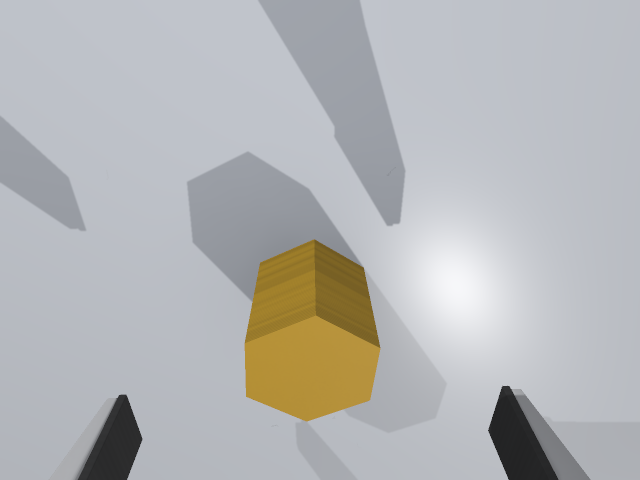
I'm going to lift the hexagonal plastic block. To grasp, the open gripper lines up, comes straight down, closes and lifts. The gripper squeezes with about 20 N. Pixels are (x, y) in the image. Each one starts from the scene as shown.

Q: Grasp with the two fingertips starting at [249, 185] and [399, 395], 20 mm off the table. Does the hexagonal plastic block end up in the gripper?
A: Yes

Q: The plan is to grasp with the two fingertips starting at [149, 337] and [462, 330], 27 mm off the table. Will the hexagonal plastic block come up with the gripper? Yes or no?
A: Yes

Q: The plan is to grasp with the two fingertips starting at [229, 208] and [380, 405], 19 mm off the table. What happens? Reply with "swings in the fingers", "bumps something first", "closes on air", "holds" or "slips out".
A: holds

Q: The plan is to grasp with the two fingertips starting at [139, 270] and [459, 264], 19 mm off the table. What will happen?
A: It slips out as the fingers close.

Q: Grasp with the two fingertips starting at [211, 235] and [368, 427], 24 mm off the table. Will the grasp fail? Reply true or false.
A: false

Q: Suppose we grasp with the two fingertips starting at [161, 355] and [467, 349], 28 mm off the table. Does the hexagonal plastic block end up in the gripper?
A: Yes.

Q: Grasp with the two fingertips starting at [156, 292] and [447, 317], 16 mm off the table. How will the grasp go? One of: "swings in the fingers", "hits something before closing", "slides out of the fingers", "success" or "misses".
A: success
